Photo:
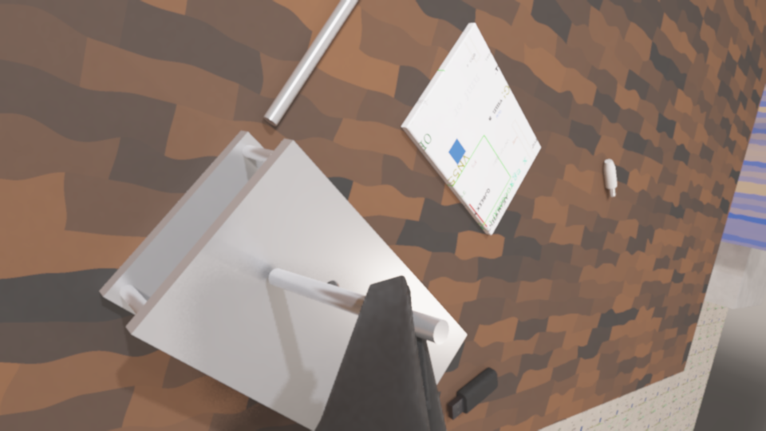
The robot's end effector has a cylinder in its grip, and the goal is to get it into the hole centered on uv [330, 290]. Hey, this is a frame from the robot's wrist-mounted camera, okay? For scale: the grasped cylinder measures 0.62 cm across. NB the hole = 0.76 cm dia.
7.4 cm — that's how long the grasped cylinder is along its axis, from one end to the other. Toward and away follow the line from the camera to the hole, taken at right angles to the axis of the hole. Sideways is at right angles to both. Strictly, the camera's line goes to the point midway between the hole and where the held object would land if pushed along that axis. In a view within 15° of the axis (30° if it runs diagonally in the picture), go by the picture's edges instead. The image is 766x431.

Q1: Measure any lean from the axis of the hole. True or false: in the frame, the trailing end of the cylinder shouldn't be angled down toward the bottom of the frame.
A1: False
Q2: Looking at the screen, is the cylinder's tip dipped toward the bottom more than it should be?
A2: Yes
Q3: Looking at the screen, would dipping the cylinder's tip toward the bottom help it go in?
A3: No
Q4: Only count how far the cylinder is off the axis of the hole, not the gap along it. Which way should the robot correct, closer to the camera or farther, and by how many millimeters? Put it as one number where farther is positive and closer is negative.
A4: +28.2 mm
